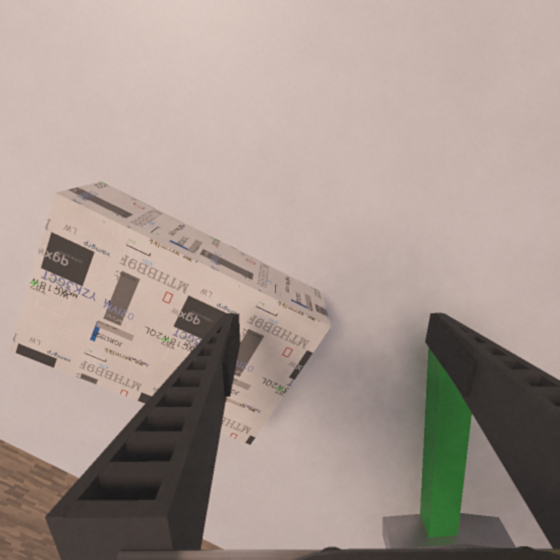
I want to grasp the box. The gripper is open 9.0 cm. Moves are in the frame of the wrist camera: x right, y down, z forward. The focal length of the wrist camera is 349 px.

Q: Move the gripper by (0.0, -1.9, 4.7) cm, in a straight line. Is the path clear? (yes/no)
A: no

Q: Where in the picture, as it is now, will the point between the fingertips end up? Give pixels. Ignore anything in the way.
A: (321, 285)

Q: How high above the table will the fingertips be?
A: 3.3 cm

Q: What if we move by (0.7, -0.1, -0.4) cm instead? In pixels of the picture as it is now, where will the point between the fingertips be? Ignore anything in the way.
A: (349, 326)

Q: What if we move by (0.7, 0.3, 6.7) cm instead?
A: (329, 318)

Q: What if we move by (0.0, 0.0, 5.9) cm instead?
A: (319, 315)

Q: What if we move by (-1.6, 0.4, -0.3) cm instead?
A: (300, 336)

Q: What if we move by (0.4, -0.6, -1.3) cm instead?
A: (346, 318)

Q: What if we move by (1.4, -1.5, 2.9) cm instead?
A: (350, 294)

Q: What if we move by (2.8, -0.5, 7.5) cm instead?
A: (357, 305)

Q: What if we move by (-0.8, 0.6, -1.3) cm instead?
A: (319, 345)
